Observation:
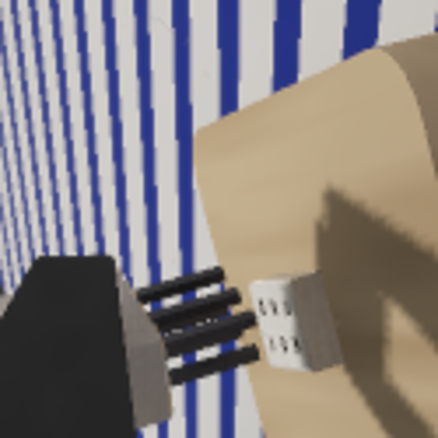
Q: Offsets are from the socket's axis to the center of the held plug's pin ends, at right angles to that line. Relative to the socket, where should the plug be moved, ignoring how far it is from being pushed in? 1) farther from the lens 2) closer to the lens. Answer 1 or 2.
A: 1
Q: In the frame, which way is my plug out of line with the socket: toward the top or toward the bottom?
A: top
